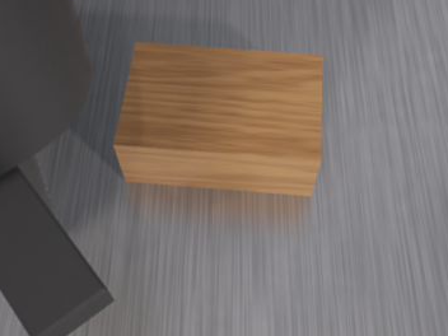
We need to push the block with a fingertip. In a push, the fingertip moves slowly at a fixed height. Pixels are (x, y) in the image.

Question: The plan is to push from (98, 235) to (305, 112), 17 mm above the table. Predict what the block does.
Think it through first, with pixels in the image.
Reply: In the image, it goes mostly right.
The center of mass is at (223, 118). Projected to the push's height, it's at (223, 110).
The push's line passes below the center of mass.
Pushing right, below the center of mass, turns it counterclockwise.
Answer: It slides, and turns counterclockwise by about 30° (seen from above).
